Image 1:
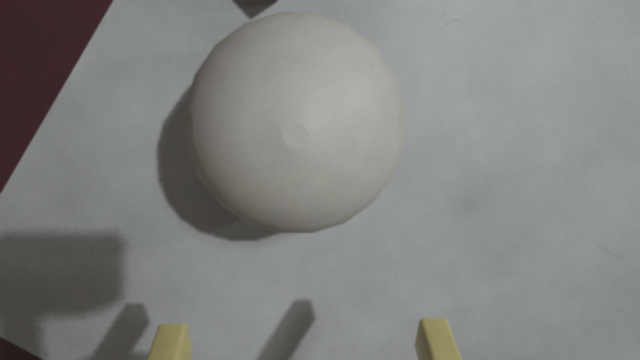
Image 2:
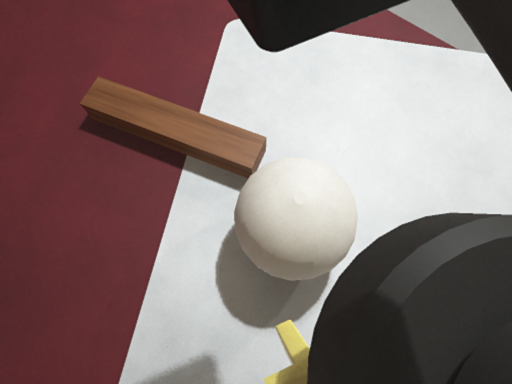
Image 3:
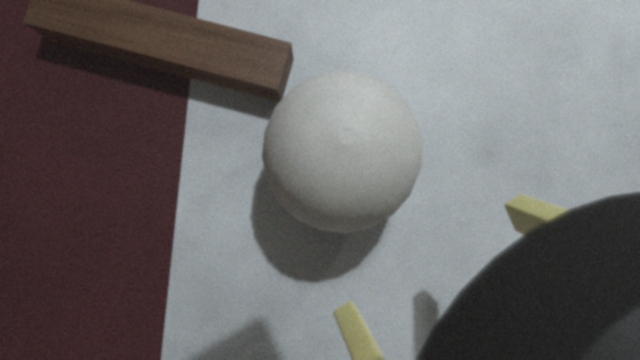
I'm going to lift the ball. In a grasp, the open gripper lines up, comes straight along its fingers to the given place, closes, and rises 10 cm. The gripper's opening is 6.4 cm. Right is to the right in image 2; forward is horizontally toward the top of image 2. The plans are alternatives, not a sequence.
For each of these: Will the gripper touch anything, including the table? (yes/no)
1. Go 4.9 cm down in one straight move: no
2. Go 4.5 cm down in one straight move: no
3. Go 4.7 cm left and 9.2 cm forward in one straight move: no
